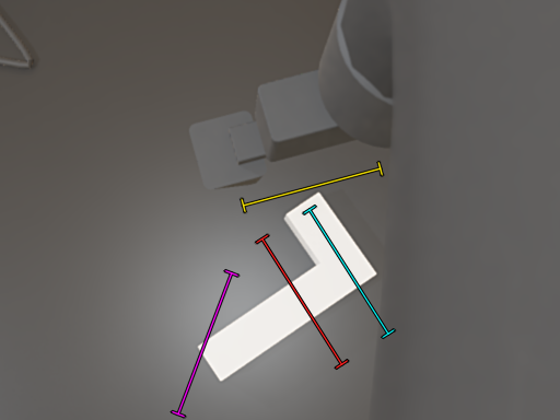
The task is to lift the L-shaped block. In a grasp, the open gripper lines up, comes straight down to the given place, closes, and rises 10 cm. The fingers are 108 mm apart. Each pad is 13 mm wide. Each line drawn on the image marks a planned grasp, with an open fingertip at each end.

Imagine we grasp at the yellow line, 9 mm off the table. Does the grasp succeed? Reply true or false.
false
